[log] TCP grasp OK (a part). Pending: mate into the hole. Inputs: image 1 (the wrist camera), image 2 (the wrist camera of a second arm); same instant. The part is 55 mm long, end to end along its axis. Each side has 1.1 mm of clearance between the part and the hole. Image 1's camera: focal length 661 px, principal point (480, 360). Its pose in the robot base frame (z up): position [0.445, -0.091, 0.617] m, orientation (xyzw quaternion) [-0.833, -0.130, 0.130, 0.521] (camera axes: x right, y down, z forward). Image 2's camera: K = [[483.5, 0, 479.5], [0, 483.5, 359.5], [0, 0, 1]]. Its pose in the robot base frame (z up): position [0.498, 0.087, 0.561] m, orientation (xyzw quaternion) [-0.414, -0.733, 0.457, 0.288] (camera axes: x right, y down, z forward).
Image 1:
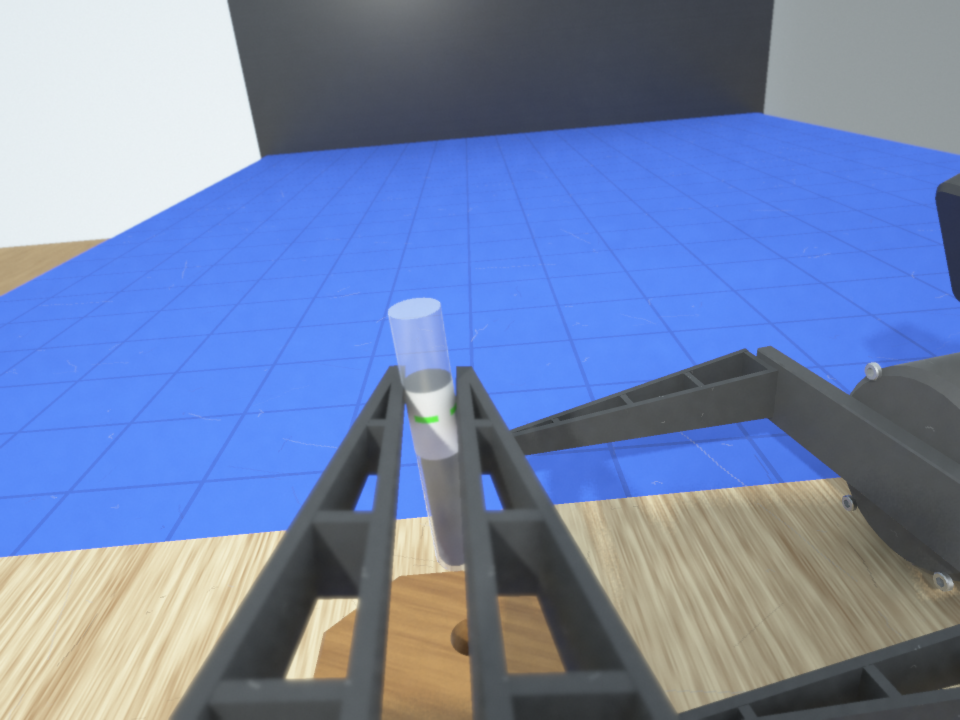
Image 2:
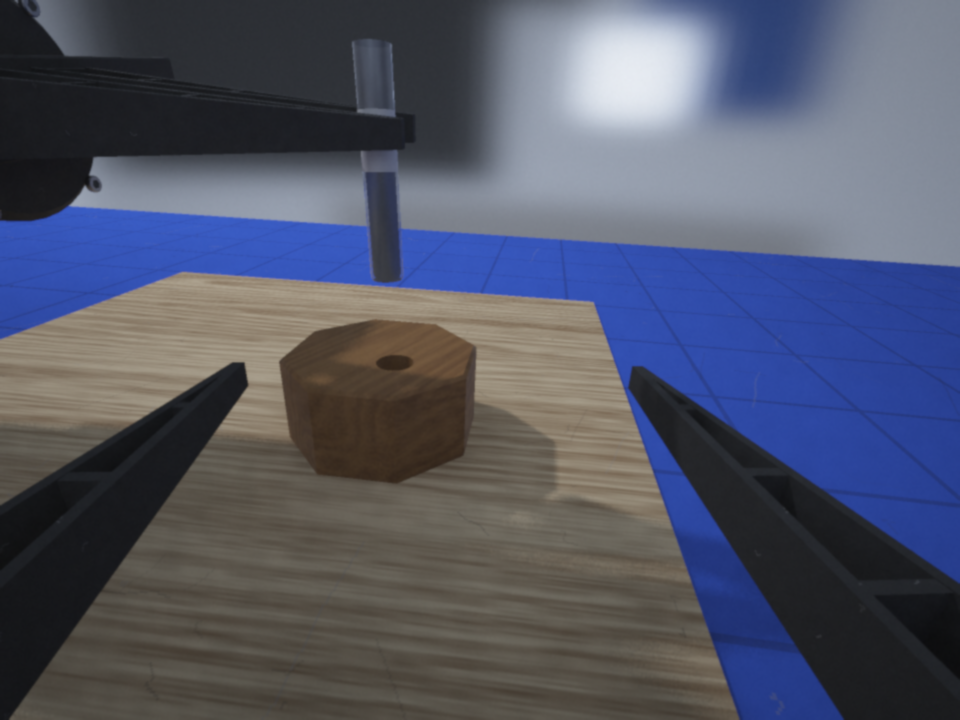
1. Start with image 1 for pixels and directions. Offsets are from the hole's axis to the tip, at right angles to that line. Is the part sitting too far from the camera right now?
No
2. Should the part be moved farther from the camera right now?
Yes
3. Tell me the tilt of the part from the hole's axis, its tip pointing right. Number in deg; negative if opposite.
+2
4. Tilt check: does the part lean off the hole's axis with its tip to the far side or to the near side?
Far side
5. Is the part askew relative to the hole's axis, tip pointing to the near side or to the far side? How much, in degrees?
Far side, 2°
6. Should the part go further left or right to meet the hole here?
right
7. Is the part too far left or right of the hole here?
left
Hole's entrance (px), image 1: (475, 636)
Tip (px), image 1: (458, 556)
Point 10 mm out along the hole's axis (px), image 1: (471, 602)
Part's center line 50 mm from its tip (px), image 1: (419, 336)
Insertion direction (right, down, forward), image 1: [0.08, 0.90, 0.42]
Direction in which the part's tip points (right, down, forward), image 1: [0.12, 0.88, 0.46]
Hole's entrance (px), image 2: (394, 362)
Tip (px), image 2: (387, 279)
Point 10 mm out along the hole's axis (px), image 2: (393, 330)
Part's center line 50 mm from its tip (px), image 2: (373, 69)
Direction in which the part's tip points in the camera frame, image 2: [-0.01, 0.93, 0.38]
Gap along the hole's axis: 24.4 mm
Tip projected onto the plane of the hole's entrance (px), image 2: (390, 359)
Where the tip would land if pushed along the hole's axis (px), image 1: (468, 642)
